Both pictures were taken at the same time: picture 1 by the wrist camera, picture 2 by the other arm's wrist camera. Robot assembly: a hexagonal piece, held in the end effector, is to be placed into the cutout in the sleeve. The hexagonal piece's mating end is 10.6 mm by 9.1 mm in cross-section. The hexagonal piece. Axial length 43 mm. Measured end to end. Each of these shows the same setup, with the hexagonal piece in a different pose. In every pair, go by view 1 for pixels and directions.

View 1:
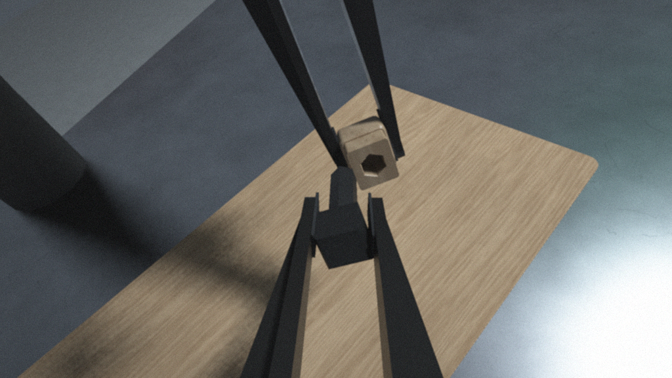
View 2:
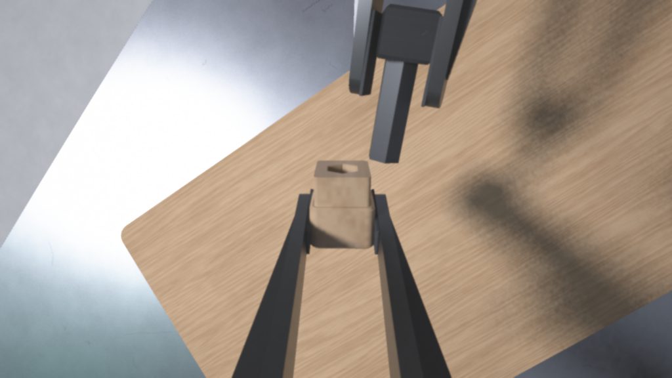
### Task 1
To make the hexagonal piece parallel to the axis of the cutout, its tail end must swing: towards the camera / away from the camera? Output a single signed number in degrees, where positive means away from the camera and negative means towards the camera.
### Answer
-0.4

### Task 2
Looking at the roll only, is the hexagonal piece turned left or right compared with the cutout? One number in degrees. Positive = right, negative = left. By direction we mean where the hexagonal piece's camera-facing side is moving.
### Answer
+1.3

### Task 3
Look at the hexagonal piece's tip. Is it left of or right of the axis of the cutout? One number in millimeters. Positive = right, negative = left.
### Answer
-13

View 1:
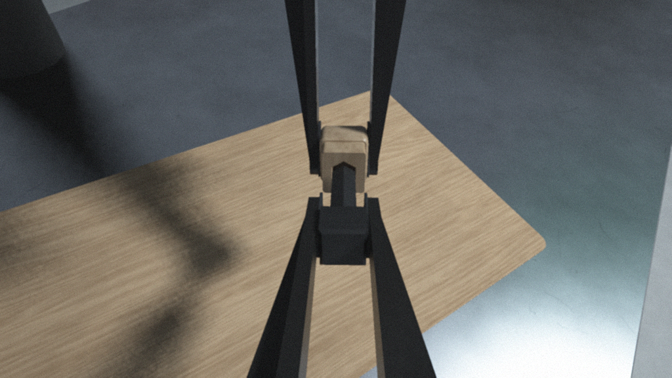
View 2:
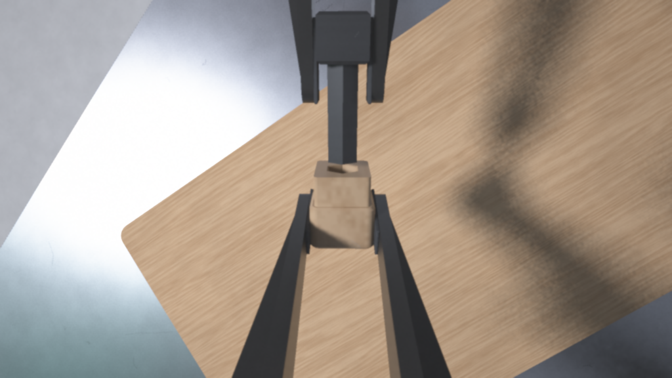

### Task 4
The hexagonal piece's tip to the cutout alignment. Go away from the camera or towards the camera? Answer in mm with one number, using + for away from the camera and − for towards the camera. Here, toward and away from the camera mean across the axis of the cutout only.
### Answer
0

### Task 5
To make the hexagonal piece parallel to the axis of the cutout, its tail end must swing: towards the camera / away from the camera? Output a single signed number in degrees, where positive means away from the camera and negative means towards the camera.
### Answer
0.0

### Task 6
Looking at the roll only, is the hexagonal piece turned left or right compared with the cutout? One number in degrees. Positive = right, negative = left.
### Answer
0.0

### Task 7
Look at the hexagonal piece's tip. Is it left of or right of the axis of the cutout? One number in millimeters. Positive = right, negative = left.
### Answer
0

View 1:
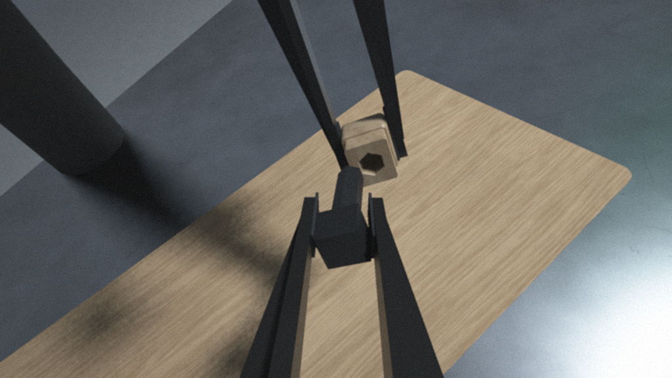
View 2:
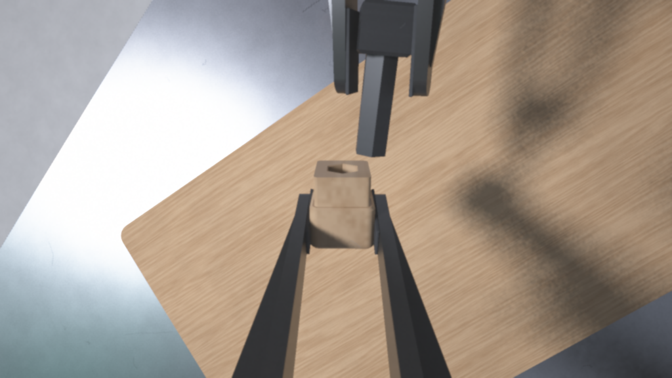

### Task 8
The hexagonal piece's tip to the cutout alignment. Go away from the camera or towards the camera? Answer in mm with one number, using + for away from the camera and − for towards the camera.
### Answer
-2

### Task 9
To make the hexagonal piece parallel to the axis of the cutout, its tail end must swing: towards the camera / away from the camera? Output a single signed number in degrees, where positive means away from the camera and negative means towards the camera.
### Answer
-1.1

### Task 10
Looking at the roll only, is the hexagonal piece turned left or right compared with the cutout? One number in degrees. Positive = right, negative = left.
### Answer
-0.8

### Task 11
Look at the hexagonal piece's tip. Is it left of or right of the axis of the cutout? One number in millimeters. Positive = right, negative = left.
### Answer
-9

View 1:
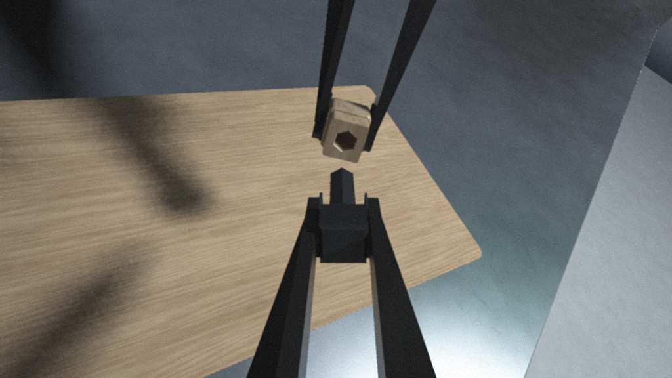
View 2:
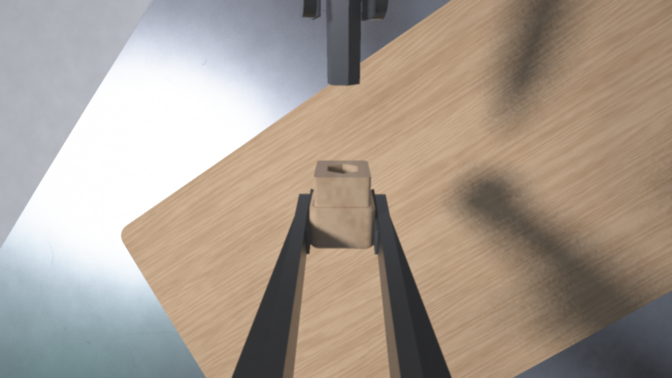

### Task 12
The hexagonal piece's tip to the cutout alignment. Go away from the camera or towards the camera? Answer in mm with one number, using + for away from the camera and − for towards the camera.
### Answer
-4

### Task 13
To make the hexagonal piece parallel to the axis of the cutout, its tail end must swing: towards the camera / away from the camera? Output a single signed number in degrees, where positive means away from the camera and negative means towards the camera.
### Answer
+3.0

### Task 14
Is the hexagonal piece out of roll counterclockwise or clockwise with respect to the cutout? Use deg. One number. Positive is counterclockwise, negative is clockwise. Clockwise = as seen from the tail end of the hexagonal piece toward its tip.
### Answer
+15.5

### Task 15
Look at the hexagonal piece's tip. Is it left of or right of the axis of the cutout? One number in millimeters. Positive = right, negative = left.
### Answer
-1
